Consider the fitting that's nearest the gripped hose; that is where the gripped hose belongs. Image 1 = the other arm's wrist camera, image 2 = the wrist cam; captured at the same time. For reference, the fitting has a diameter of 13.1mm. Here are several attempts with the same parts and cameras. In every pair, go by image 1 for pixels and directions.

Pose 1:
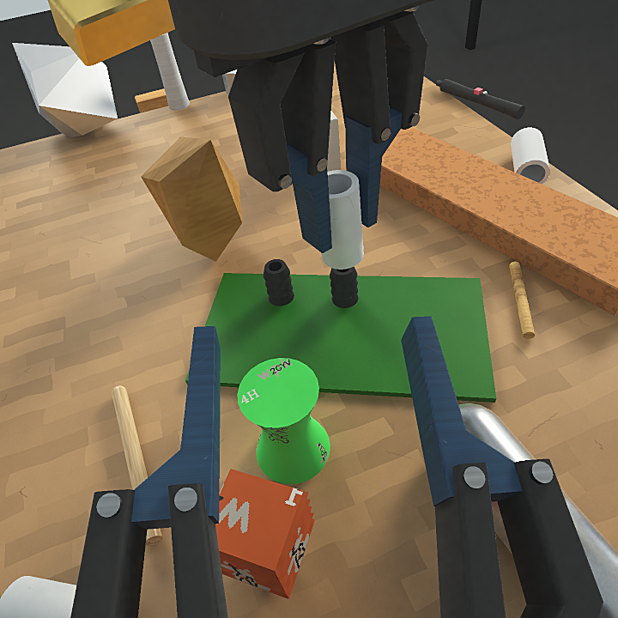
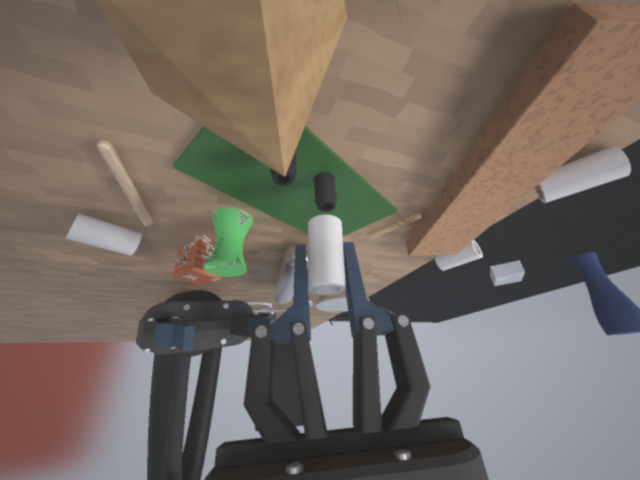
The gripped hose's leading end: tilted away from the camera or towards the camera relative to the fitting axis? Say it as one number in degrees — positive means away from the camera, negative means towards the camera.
1

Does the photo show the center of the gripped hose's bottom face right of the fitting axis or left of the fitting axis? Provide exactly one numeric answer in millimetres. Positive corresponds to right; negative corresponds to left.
0.3

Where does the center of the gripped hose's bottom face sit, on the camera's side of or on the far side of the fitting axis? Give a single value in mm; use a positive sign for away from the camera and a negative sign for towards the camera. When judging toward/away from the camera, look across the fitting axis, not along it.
-2.8

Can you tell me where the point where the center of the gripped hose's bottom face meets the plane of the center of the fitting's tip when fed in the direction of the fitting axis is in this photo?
(343, 271)

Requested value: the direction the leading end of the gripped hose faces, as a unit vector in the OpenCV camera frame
[0.13, 0.66, 0.74]

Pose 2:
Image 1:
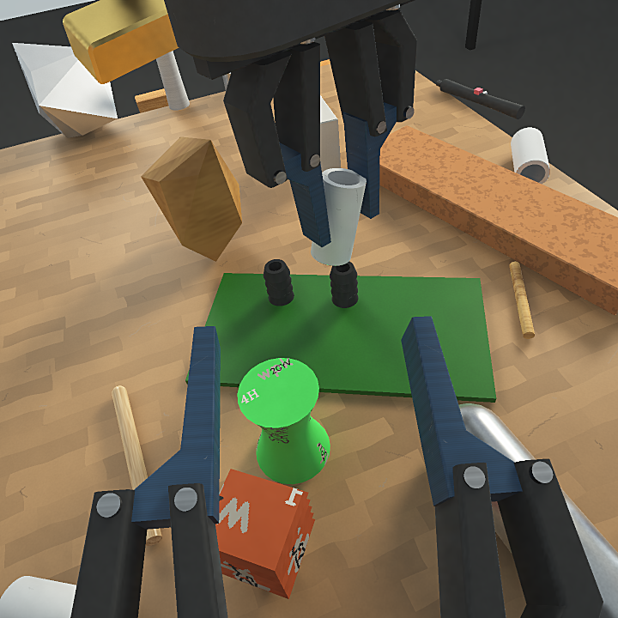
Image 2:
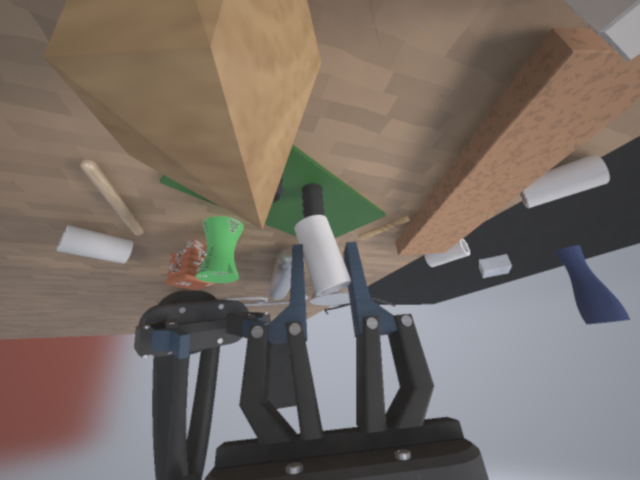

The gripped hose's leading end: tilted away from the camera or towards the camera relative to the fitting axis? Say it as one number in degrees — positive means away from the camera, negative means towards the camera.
-8

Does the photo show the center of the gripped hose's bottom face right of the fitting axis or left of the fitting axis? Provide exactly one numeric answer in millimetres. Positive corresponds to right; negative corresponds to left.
-5.0

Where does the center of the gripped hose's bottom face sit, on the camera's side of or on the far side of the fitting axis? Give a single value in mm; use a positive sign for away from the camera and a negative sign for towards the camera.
2.5

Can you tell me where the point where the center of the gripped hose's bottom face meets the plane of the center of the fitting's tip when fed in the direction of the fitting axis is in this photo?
(331, 264)

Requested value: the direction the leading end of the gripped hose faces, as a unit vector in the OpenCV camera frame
[-0.12, 0.77, 0.63]
